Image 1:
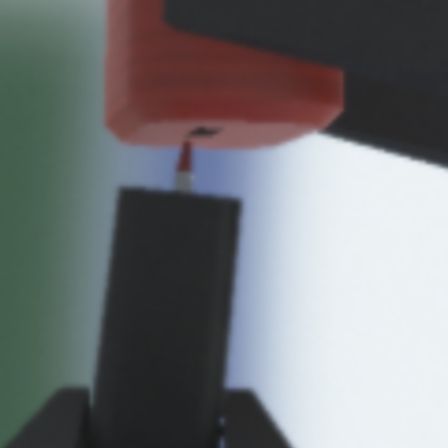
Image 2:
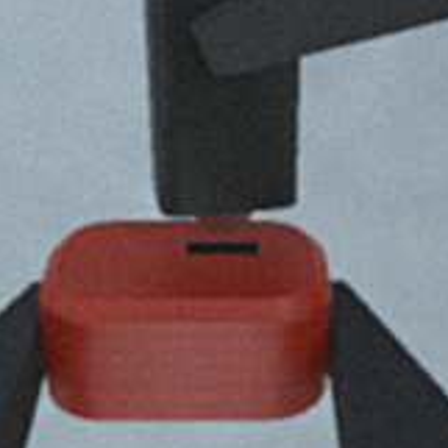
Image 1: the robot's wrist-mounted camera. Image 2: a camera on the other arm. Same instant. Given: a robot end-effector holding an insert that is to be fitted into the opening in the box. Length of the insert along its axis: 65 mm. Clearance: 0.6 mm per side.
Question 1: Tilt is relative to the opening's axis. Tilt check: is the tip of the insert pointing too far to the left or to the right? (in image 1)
right
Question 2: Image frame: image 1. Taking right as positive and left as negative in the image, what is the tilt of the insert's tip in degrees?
5°
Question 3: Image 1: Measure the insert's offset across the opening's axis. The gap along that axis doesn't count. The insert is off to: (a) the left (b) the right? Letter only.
a
